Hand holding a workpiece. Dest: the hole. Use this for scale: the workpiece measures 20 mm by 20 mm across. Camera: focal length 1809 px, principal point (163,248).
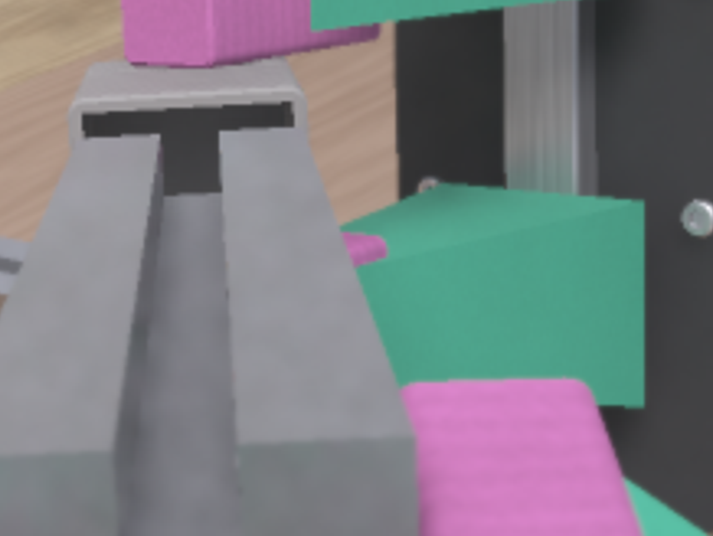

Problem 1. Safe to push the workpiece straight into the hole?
Yes. It's lined up and straight, so push it straight in.
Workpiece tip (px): (195,242)
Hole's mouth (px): (192,211)
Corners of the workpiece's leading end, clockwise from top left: (77,138), (302,126), (311,343), (92,354)
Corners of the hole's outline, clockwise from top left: (81,113), (293,101), (301,307), (95,318)
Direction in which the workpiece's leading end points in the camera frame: [0.02, -0.21, 0.98]

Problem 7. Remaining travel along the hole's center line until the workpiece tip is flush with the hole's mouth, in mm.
Can't tell exactly when looking along the axis: about 7 to 25 mm. A look from the side would help.
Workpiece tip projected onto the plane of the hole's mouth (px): (194,211)
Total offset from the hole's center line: 0.2 mm
